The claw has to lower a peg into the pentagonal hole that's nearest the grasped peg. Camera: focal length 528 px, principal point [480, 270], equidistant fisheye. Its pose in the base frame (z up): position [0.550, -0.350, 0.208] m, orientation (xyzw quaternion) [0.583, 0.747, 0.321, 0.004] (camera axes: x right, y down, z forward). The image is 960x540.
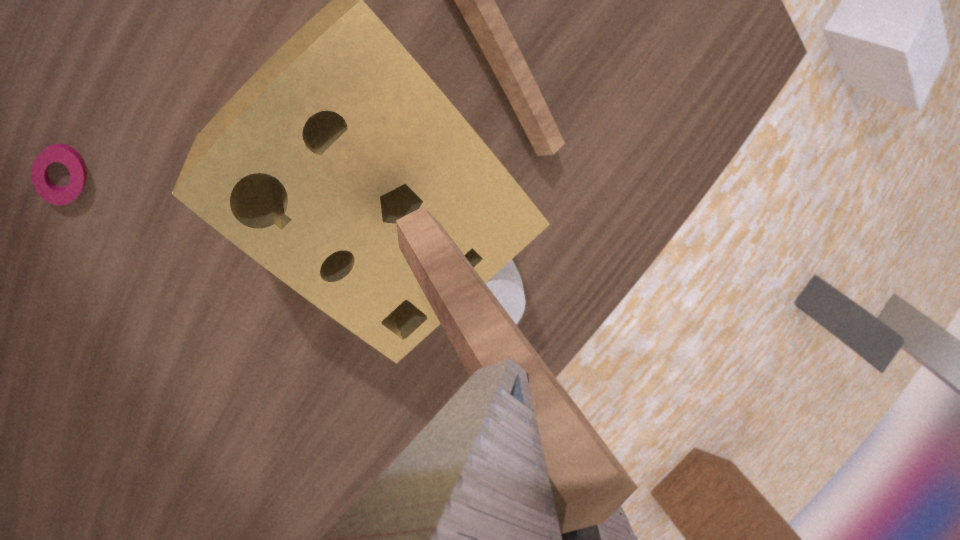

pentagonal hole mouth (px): [400, 205]
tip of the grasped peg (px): [417, 229]
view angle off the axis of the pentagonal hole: 27°
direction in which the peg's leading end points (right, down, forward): [-0.37, -0.48, 0.79]
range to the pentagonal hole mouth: 16.3 cm
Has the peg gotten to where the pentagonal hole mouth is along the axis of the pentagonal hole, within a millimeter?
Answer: no
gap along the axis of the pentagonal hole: 15.3 mm
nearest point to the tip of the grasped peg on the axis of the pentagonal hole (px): [413, 226]
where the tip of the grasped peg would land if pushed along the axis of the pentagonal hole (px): [404, 209]
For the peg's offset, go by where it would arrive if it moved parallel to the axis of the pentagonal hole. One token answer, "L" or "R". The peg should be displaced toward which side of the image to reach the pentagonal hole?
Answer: L
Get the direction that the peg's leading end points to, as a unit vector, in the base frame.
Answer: [0.00, 0.00, -1.00]
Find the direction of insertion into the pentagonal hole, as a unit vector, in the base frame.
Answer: [0.00, 0.00, -1.00]
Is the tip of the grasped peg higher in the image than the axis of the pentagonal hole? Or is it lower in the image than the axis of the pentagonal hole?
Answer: lower
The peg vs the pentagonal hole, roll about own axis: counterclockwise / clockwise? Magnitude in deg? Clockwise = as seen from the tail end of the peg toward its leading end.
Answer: 0°
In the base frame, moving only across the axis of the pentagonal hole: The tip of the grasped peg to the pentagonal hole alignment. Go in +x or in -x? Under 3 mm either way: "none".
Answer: none
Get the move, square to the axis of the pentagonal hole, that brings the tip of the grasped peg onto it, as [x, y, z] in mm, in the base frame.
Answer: [-0.8, -1.5, 0.0]
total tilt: 0°
